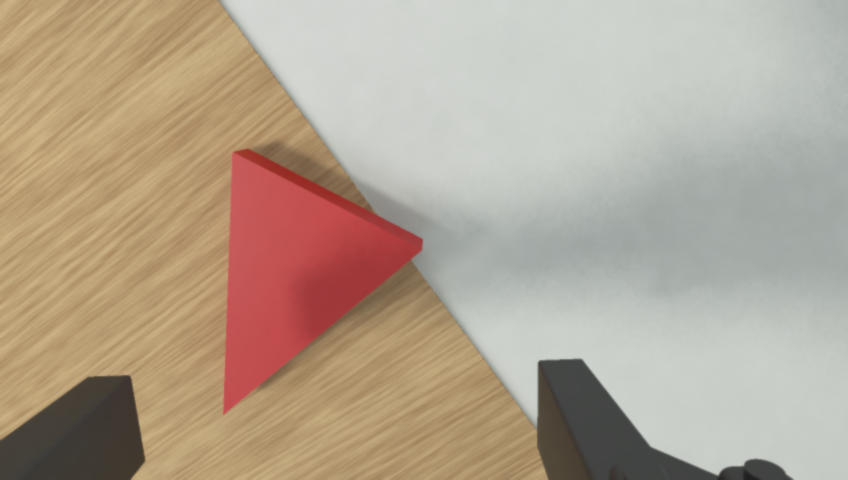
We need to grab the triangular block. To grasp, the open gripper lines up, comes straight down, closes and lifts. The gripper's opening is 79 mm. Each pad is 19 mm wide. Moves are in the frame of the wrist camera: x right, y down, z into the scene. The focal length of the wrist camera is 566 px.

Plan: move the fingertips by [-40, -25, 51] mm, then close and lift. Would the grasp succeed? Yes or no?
No
